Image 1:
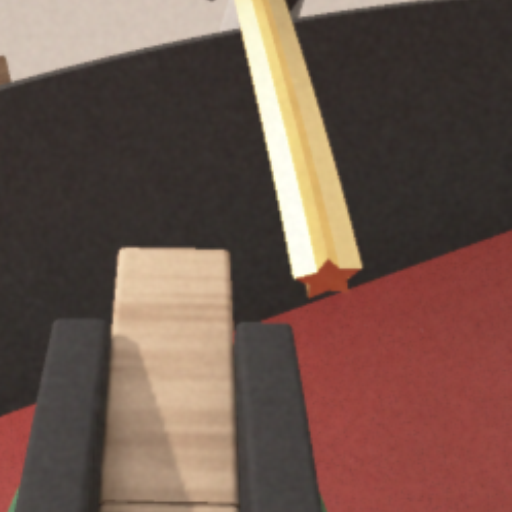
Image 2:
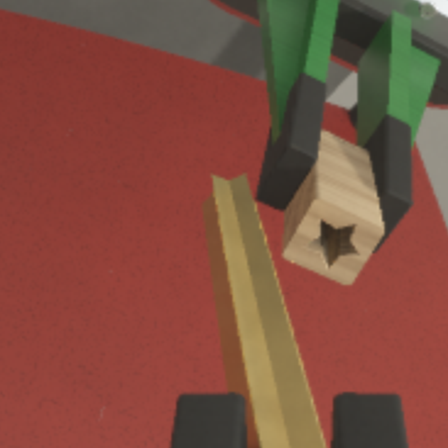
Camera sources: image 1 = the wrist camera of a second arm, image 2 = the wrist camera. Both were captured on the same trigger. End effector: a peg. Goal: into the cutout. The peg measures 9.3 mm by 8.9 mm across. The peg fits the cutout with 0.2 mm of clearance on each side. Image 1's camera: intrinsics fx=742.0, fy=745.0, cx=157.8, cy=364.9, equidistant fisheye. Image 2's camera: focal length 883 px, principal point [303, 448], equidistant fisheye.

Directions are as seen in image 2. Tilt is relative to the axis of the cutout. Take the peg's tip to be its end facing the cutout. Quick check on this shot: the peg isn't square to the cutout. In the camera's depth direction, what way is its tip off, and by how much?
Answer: Away from the camera, 5°
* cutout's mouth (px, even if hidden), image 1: [173, 285]
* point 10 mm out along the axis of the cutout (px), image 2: [335, 270]
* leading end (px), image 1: [328, 279]
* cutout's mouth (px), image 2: [333, 243]
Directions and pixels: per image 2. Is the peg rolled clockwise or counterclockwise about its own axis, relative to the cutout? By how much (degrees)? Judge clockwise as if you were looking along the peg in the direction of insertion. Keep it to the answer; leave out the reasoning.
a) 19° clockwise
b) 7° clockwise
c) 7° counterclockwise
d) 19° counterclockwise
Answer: c
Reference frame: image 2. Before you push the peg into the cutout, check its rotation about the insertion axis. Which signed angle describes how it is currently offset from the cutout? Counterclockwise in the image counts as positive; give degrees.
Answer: +7°
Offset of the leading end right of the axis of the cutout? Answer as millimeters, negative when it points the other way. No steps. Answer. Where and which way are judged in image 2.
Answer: -19
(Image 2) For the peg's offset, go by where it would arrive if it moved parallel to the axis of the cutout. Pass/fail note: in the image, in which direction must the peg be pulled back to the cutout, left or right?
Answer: Right
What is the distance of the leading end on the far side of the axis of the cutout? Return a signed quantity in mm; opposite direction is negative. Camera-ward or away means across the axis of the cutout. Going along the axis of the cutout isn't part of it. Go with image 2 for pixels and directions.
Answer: -10
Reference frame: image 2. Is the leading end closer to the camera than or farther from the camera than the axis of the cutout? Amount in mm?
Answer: 10 mm closer
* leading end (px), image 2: [228, 195]
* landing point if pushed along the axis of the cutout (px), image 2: [229, 192]
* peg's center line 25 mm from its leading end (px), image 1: [298, 149]
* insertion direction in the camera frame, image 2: [-0.01, -0.66, 0.75]
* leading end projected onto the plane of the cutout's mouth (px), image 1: [329, 285]
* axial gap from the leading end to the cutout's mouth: 1 mm
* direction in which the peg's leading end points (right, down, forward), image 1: [0.05, 0.87, -0.49]
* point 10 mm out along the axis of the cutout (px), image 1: [174, 234]
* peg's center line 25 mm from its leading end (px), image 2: [240, 251]
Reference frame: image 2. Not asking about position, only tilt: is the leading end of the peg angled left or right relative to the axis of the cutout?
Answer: left
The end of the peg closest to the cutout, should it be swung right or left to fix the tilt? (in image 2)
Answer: It should be swung right.
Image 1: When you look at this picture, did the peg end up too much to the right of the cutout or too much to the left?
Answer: right
